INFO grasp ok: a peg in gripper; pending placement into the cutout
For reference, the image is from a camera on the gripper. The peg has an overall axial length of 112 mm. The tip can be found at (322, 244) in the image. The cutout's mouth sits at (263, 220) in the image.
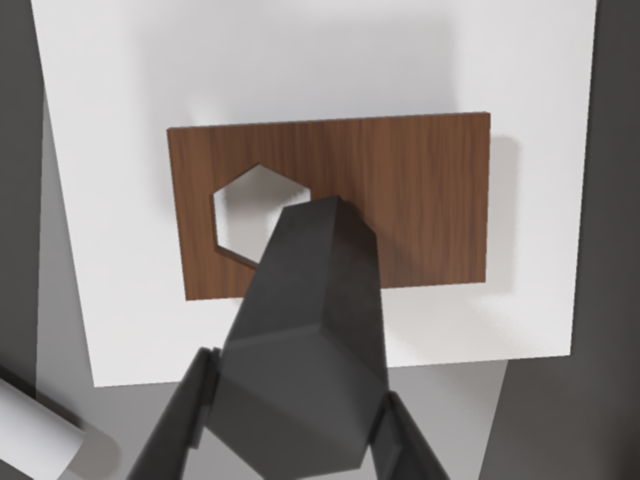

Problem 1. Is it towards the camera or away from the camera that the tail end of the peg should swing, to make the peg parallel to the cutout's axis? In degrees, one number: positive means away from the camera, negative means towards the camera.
-1.2

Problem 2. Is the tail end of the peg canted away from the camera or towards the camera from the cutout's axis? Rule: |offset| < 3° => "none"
none
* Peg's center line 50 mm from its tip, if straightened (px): (332, 292)

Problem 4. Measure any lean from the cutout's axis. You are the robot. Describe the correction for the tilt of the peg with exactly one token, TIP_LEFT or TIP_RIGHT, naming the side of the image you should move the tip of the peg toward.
TIP_LEFT

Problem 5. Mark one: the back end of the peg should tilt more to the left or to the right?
right
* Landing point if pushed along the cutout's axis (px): (321, 241)
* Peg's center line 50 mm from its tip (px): (313, 296)
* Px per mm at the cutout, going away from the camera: 2.6

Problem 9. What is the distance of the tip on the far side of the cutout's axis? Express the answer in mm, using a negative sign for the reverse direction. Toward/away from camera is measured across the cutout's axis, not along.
10

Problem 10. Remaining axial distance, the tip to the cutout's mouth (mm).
Unclear when looking along the axis: about 0 to 17 mm. A look from the side would settle it.

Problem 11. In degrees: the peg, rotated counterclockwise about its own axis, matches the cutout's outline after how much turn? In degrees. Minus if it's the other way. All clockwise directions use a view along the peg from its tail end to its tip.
18.7

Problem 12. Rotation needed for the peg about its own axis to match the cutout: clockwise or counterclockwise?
Counterclockwise

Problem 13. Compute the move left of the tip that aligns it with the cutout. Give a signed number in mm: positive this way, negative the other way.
22

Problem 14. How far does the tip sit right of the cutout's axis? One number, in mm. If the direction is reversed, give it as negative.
22
